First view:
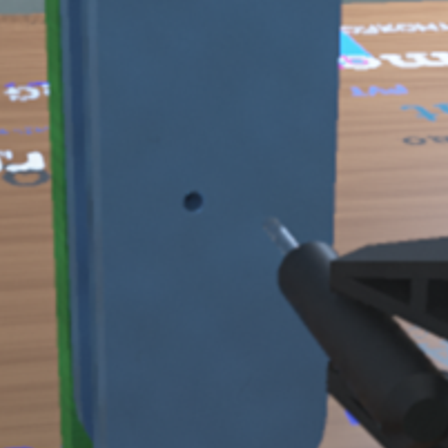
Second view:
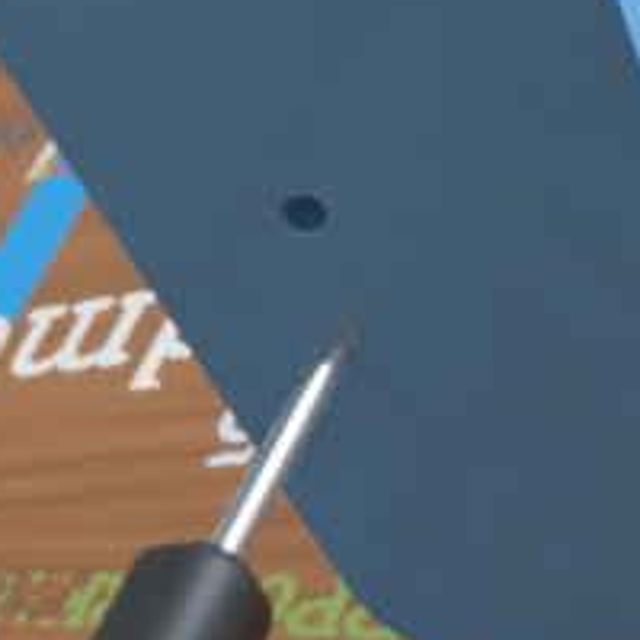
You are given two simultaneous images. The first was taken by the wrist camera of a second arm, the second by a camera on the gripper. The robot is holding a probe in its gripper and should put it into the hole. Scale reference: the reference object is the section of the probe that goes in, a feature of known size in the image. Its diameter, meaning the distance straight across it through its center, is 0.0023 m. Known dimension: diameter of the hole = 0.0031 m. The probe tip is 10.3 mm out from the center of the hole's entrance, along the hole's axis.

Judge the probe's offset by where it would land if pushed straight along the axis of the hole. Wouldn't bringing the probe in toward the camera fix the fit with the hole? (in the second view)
No
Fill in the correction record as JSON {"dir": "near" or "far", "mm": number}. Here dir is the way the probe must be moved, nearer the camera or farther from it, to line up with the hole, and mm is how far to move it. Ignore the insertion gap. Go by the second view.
{"dir": "far", "mm": 5.2}
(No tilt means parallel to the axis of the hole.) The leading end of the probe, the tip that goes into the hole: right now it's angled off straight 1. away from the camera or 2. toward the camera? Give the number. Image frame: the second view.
2
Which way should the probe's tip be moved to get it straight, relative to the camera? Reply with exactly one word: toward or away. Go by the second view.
away
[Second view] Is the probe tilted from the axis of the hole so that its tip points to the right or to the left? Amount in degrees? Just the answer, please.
Right, 7 degrees
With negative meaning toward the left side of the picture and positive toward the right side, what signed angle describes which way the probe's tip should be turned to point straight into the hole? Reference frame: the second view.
-7°
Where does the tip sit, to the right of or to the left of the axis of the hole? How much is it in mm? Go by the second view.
Right, 5.6 mm
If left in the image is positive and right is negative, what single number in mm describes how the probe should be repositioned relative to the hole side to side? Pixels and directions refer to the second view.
+5.6 mm
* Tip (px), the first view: (264, 217)
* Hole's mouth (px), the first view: (193, 202)
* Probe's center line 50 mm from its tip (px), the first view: (366, 344)
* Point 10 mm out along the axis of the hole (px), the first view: (215, 224)
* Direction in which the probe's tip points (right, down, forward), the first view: [-0.26, -0.34, 0.90]
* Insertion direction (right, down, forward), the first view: [-0.38, -0.36, 0.85]
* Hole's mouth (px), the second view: (304, 217)
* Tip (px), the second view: (363, 294)
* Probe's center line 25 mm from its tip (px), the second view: (203, 593)
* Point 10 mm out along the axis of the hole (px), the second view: (264, 320)
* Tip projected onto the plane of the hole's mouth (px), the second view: (403, 182)
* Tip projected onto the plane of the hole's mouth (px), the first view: (240, 195)
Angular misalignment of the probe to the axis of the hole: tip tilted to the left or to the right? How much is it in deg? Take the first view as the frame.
Right, 7 degrees
